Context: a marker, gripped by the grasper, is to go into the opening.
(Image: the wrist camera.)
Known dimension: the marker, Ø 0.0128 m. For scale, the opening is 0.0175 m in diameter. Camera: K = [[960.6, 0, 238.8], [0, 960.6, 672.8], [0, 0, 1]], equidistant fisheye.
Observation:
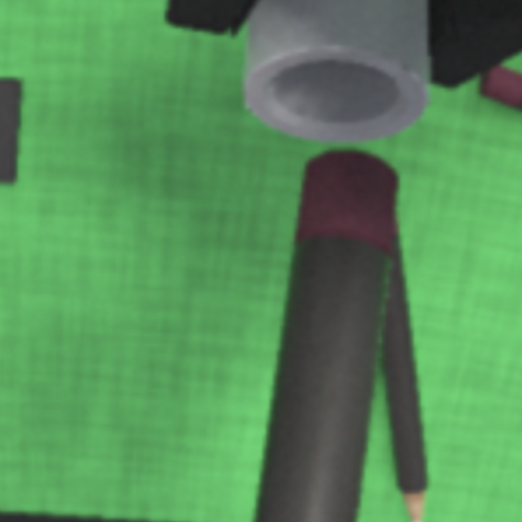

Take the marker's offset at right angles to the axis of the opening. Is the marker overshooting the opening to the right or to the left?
right
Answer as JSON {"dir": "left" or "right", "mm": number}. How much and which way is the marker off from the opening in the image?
{"dir": "right", "mm": 3}
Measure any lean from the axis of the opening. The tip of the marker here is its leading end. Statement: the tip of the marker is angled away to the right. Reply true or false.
true
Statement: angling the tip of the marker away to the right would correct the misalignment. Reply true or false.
false
